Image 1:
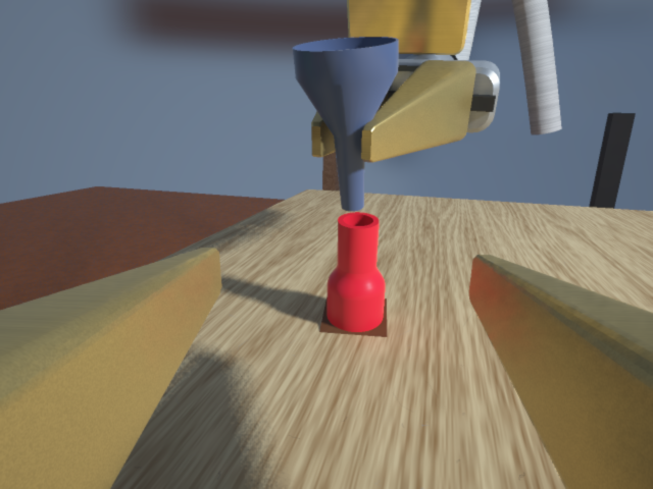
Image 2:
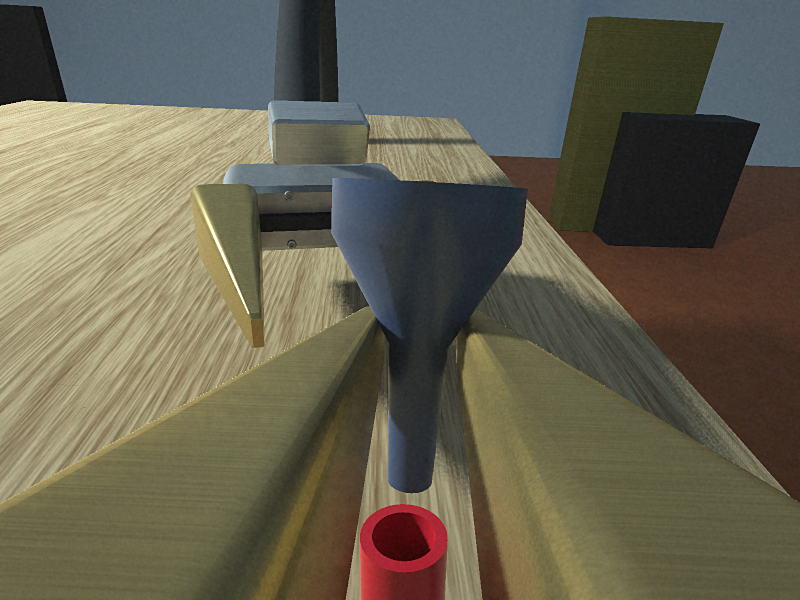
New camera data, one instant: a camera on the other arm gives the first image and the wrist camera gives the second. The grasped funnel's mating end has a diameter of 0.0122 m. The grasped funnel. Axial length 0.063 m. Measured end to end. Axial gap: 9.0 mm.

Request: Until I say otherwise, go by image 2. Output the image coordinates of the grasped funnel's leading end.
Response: (409, 479)
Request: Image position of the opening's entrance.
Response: (403, 535)
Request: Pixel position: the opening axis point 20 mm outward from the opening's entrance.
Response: (404, 455)
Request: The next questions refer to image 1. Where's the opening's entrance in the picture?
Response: (358, 220)
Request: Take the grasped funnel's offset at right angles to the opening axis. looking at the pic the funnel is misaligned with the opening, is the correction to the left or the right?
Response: to the right
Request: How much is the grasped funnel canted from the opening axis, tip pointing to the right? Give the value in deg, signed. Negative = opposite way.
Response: 3.8
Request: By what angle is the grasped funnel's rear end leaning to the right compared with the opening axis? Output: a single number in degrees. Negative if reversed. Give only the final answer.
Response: -3.8
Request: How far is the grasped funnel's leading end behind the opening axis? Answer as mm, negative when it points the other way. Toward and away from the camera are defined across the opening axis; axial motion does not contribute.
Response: -6.0
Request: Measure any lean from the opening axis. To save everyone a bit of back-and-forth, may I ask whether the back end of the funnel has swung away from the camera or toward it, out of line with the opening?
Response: Toward
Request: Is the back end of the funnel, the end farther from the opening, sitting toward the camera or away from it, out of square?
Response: Toward the camera
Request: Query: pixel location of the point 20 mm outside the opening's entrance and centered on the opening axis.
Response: (359, 177)
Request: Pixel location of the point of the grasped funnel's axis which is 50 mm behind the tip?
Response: (346, 83)
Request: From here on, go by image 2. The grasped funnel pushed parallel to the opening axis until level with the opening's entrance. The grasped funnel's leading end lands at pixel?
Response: (409, 513)
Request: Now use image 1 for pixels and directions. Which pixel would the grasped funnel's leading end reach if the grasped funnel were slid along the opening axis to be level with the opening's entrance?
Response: (352, 225)
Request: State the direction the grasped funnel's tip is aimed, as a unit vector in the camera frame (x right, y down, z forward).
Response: [0.08, 0.85, 0.52]
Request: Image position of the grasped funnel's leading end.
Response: (352, 206)
